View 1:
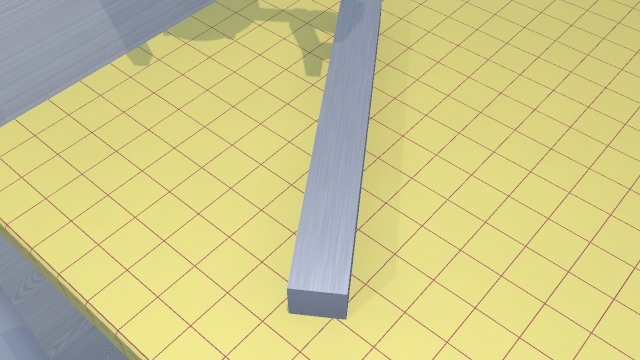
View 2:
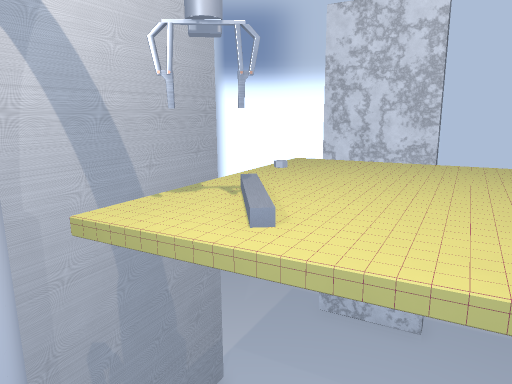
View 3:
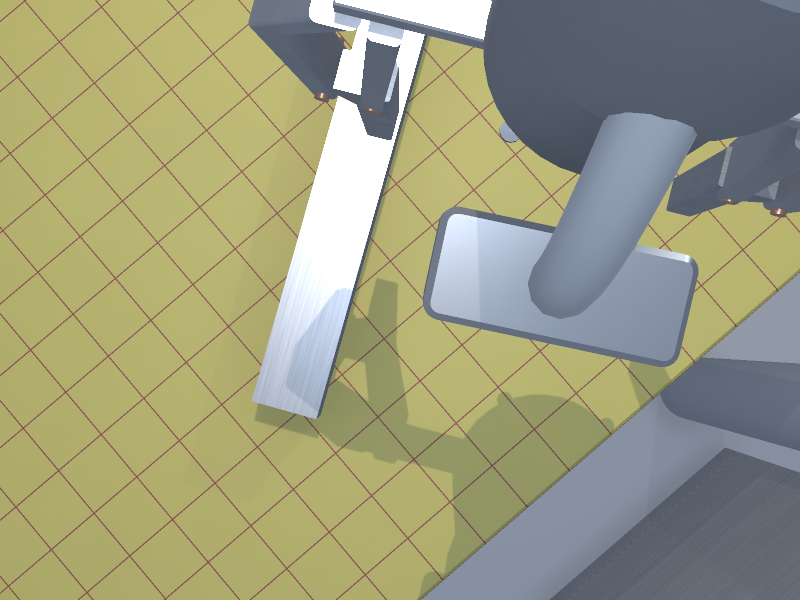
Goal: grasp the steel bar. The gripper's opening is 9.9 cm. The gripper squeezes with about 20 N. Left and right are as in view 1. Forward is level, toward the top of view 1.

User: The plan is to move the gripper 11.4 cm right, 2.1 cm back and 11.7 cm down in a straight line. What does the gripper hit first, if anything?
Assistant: Nothing
